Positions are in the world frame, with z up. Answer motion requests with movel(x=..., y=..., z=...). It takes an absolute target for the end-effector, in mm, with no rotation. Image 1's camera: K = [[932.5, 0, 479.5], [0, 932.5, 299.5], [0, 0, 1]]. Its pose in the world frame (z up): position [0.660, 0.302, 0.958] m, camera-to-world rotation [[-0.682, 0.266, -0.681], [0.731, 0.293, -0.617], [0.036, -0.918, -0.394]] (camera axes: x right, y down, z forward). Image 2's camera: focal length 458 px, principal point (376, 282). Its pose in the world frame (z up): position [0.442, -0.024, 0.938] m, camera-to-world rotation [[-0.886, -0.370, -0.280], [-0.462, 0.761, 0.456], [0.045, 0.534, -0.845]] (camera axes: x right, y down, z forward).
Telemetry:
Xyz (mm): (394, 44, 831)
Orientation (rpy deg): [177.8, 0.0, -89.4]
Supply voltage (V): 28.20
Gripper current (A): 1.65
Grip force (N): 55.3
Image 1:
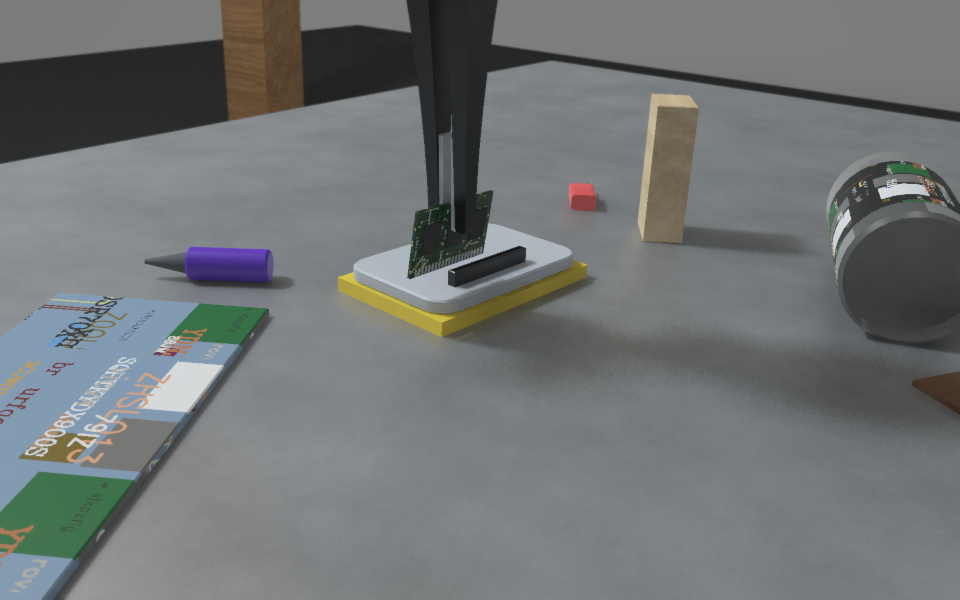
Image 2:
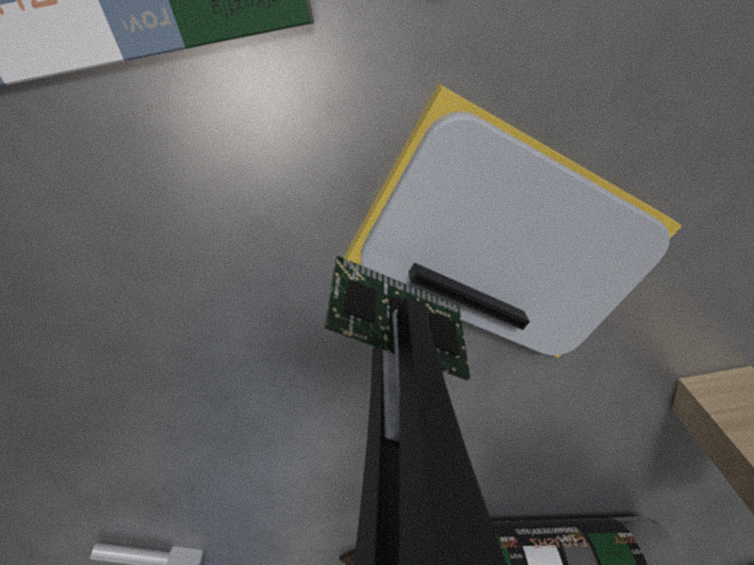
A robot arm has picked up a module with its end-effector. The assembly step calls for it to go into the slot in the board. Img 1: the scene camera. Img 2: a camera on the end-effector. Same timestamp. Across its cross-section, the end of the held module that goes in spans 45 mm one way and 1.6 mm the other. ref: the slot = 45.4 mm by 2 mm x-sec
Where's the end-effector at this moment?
(394, 44, 831)
